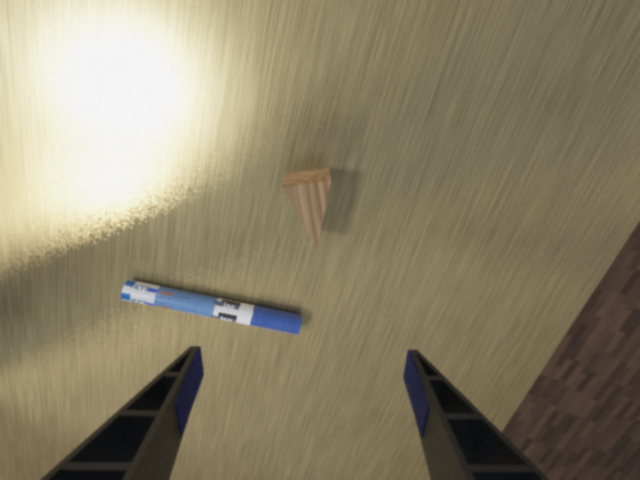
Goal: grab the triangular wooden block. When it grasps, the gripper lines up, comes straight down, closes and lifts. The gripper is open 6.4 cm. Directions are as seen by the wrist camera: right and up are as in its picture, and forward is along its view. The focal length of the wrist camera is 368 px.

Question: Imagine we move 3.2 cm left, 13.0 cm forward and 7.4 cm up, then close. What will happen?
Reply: A finger hits the triangular wooden block on the way in.
